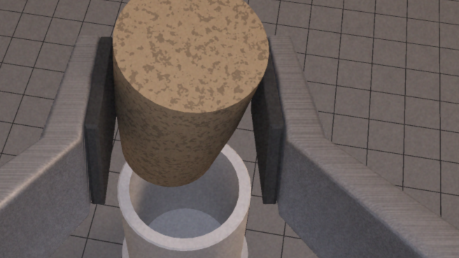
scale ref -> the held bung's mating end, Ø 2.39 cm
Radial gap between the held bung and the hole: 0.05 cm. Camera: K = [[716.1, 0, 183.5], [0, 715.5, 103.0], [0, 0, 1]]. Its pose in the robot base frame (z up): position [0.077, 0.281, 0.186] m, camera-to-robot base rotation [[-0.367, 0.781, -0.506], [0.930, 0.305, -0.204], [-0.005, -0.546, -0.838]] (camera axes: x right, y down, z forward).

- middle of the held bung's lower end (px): (169, 142)
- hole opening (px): (184, 186)
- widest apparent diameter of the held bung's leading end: 95 px
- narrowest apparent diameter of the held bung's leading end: 86 px
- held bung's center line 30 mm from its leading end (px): (185, 69)
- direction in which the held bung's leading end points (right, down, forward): [-0.11, 0.46, 0.88]
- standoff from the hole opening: 16 mm
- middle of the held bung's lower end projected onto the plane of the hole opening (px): (170, 176)
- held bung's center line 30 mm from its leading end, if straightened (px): (165, 55)
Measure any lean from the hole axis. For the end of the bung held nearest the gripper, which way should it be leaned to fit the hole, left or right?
left
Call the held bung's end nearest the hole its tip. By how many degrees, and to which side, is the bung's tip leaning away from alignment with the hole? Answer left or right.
7 degrees, left
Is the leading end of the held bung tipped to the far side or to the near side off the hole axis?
far side
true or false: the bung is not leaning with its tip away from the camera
false
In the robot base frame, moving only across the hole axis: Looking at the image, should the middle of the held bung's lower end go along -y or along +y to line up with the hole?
+y
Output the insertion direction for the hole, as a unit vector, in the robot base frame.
[0.00, 0.00, -1.00]
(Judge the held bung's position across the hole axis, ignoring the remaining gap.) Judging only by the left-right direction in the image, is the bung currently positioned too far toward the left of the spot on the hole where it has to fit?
Yes
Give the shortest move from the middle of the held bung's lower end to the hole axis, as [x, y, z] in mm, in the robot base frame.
[1.2, 3.8, 0.0]
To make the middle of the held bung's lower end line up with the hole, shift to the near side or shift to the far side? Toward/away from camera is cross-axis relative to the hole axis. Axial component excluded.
near side
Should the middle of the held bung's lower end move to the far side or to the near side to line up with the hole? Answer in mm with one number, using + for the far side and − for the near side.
-3
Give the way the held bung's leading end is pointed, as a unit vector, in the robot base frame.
[-0.04, -0.14, -0.99]
